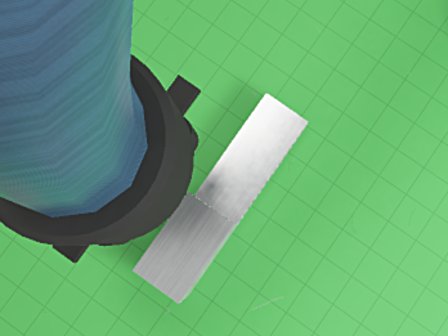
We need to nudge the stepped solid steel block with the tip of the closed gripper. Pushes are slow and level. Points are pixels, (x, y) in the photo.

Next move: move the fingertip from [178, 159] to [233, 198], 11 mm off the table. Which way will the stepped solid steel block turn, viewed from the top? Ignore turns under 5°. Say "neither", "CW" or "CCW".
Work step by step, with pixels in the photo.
In the photo, it goes mostly right.
The center of mass is at [210, 216].
The push's line passes above the center of mass.
Pushing right, above the center of mass, turns it clockwise.
Answer: CW
